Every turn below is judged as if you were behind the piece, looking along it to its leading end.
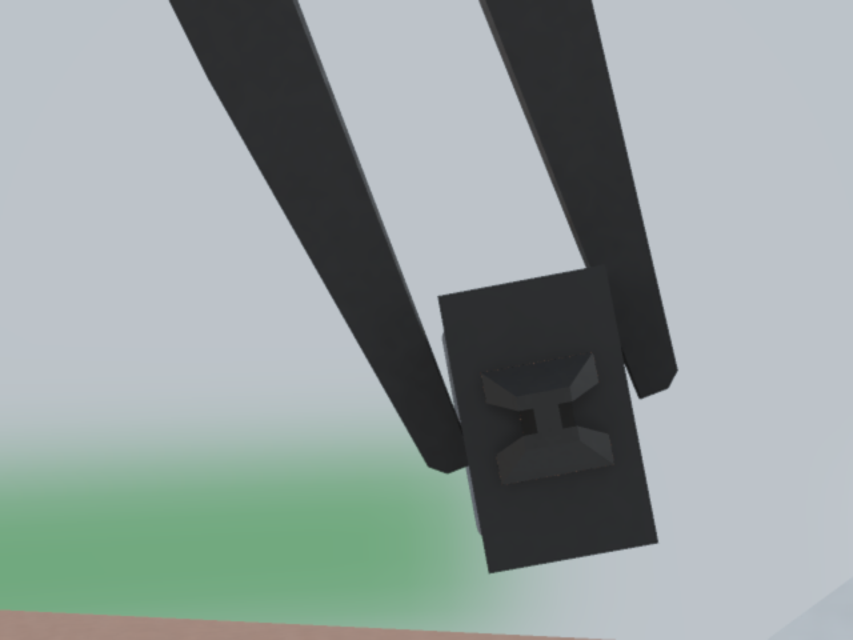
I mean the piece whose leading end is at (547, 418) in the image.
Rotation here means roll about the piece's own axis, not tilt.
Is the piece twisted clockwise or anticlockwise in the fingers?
Anticlockwise
